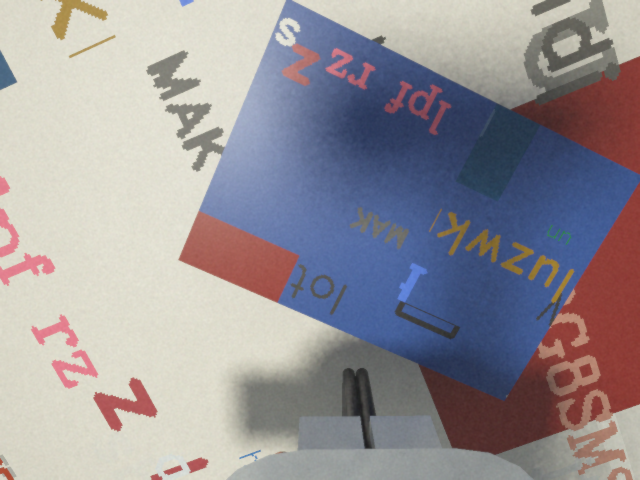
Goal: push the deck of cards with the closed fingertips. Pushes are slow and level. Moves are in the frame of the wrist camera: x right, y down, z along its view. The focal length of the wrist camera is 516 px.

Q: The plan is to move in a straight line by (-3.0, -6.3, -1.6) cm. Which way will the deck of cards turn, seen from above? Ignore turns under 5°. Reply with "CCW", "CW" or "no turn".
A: CW

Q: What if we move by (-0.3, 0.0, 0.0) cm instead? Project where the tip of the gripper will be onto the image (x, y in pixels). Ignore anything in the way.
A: (345, 404)
